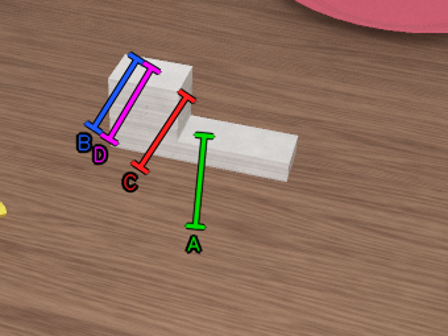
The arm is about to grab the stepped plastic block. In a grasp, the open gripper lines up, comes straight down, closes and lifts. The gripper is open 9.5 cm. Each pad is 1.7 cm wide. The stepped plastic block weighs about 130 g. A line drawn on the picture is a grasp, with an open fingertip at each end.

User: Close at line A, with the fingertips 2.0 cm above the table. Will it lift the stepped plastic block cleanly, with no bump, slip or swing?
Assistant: No.
